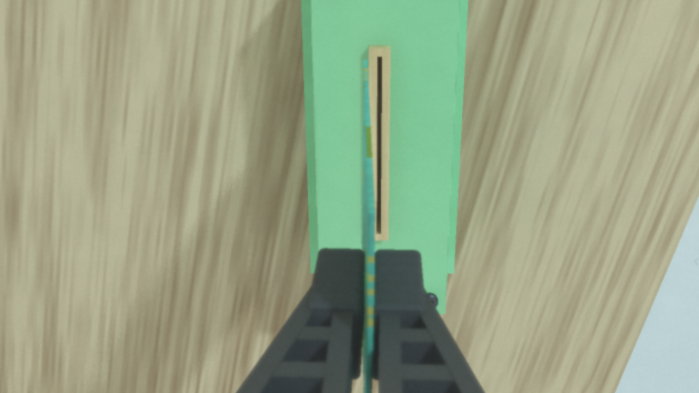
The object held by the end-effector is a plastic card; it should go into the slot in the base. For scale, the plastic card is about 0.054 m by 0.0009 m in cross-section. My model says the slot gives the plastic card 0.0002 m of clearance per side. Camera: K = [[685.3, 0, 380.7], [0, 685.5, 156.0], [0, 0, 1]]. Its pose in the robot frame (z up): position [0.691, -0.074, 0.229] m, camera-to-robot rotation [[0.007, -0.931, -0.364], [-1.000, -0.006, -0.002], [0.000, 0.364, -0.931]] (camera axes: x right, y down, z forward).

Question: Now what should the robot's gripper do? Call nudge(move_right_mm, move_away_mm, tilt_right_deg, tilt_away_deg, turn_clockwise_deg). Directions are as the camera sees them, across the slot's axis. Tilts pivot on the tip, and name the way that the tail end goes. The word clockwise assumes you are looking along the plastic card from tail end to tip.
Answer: nudge(4.0, 3.7, -2, 0, -1)

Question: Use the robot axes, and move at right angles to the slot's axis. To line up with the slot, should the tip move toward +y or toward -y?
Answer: -y

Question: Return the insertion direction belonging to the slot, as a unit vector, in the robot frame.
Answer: [0.00, 0.00, -1.00]

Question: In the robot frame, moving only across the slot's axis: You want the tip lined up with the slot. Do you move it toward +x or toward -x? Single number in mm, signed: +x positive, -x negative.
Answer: -3.8

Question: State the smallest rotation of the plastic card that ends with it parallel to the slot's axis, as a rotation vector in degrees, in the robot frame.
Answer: [-2, 0, 0]
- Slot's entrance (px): (379, 149)
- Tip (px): (364, 160)
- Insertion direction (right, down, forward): [0.00, -0.36, 0.93]
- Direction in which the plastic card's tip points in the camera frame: [-0.03, -0.36, 0.93]
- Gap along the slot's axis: 18.2 mm
